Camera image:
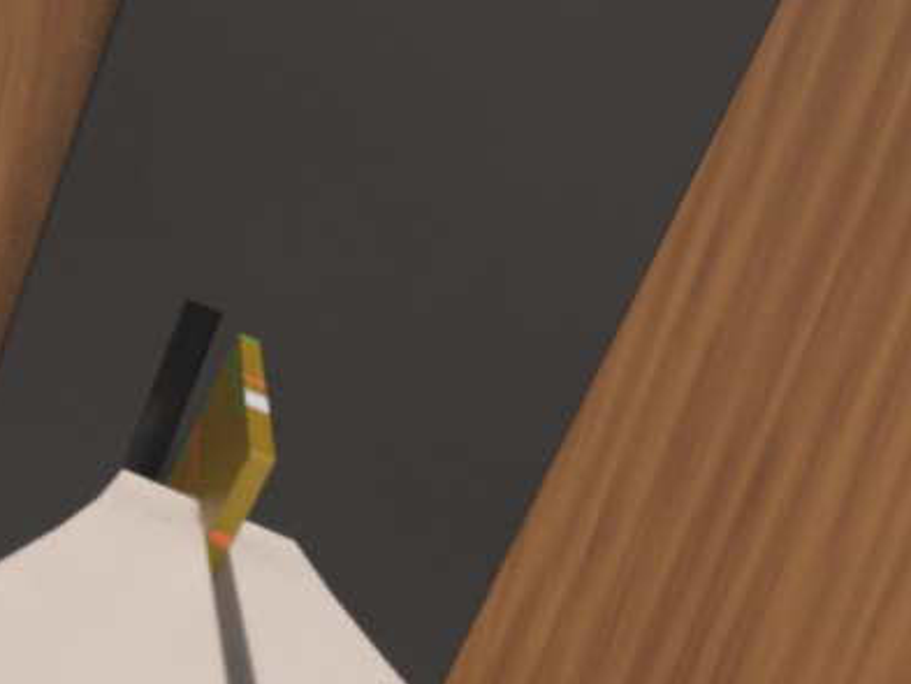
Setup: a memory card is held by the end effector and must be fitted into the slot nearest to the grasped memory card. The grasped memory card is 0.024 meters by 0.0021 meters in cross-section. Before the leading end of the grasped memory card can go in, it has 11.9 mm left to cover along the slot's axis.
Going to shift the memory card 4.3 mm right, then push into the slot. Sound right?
Not yet. That move goes the wrong way. Tilt the memory card's tail end 6° toward the top of the picture, pivoting on its leading end. Twist it 3° counterclockwise, as seen from its tail end. Move the memory card 4.3 mm left. Then push it straight in.

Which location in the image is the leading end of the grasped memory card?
(199, 439)

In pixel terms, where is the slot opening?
(162, 415)

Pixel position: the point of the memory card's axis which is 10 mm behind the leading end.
(198, 477)

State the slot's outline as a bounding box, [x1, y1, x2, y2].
[104, 298, 223, 525]

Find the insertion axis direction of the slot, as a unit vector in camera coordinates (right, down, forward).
[0.01, -0.30, 0.95]

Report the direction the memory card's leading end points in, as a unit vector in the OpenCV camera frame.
[0.00, -0.40, 0.92]

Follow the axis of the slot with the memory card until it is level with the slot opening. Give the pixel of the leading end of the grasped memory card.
(200, 412)
